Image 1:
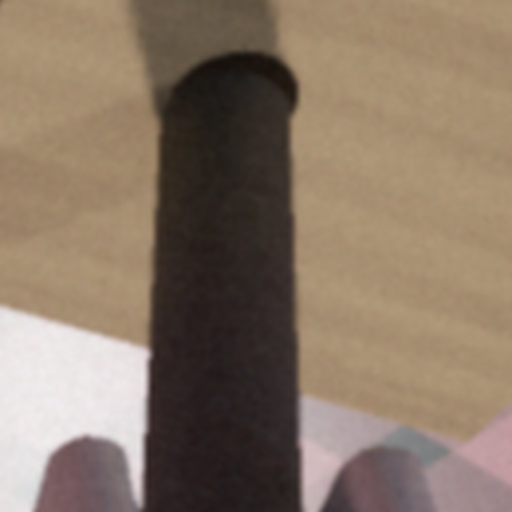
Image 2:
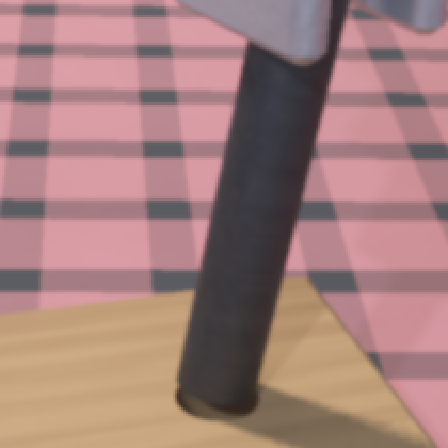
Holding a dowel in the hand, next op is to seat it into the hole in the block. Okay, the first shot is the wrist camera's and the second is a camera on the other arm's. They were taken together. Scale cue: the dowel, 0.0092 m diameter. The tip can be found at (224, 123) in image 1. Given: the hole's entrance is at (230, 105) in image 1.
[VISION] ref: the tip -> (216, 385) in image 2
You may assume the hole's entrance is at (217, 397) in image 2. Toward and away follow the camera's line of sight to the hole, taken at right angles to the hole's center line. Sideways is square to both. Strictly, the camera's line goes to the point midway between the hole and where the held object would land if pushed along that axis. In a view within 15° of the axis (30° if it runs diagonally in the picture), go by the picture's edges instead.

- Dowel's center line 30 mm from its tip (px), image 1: (221, 408)
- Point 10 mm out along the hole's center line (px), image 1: (256, 193)
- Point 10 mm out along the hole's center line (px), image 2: (221, 321)
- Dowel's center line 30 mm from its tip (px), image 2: (272, 133)
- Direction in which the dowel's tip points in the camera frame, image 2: [-0.19, 0.86, 0.48]
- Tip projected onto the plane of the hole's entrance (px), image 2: (215, 392)
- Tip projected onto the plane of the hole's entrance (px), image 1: (222, 115)
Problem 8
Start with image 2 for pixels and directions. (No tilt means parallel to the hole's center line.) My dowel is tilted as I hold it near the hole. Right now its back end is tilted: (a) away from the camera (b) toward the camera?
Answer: a
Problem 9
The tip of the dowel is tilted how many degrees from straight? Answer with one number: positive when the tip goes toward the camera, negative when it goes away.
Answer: +6°
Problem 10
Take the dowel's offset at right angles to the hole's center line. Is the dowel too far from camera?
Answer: Yes
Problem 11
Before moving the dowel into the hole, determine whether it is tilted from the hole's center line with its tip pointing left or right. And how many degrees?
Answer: Left, 9°
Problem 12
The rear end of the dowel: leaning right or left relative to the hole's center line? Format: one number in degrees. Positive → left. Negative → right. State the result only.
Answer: -9
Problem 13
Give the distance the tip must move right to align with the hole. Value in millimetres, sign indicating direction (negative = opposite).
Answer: +0.2
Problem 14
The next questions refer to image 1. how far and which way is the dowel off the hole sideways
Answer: 0.8 mm left
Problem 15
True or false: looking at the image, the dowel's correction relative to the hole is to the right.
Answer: True
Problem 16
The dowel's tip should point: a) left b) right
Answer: a
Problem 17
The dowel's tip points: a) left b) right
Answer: b
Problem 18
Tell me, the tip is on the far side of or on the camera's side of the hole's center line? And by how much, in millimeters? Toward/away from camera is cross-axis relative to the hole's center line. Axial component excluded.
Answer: Far side, 0.6 mm
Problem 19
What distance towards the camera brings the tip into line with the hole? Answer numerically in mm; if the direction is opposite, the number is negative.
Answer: +0.6
